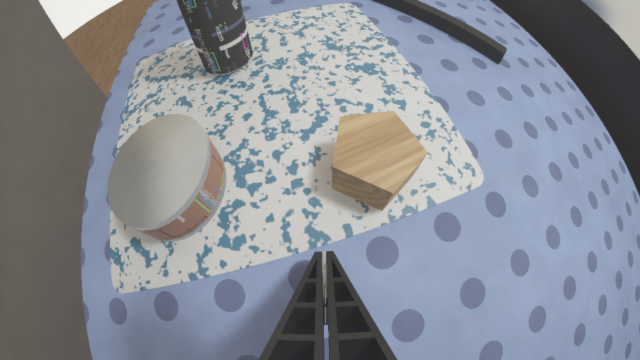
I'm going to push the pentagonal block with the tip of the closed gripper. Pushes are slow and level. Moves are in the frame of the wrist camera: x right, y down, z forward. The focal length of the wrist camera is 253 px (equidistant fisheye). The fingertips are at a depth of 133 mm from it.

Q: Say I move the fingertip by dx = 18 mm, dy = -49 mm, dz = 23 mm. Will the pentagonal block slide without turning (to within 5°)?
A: No

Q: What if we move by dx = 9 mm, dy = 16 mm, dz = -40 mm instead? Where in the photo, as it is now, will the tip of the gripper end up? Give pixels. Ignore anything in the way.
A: [348, 328]
